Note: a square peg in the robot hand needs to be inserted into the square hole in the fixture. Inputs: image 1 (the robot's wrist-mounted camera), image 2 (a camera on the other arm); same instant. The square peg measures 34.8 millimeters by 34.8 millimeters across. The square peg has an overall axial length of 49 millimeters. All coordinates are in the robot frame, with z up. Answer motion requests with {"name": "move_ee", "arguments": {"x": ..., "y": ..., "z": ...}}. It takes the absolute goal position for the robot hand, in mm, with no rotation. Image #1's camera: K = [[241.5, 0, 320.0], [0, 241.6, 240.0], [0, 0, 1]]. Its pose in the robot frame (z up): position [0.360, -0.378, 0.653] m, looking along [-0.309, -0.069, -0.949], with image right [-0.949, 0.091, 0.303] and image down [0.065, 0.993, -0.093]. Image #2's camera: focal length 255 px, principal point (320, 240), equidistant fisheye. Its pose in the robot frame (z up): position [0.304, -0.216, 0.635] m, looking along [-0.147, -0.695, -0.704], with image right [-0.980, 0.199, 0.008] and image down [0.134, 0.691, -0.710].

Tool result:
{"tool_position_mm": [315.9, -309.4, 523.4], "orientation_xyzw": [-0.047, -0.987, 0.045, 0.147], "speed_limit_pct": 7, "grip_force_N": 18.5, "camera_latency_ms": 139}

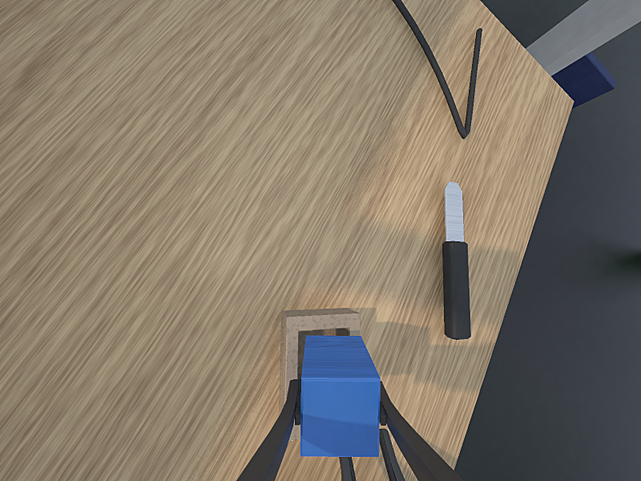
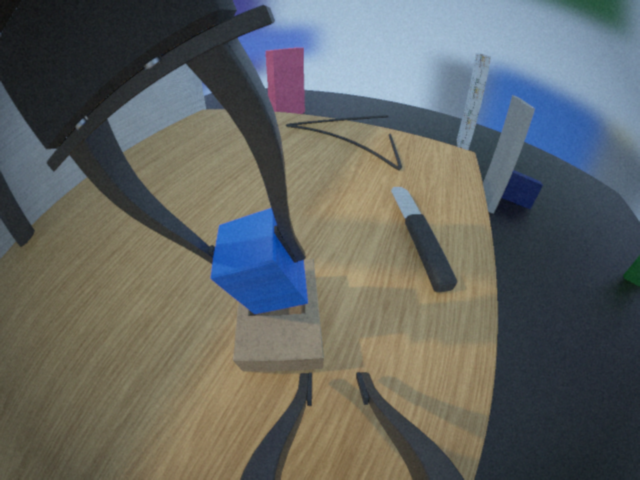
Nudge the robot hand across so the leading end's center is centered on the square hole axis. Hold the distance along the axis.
{"name": "move_ee", "arguments": {"x": 318.8, "y": -310.4, "z": 523.4}}
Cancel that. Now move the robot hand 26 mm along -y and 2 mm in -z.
{"name": "move_ee", "arguments": {"x": 315.9, "y": -335.4, "z": 521.4}}
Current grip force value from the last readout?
18.5 N
